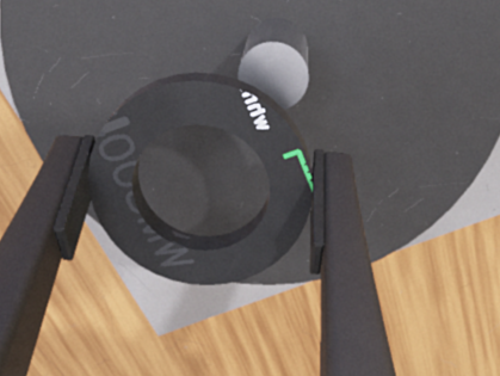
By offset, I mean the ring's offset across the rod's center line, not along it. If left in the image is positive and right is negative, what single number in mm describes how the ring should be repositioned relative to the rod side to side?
-8 mm
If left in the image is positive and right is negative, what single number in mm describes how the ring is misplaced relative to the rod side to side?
+8 mm
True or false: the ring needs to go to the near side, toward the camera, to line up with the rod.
True
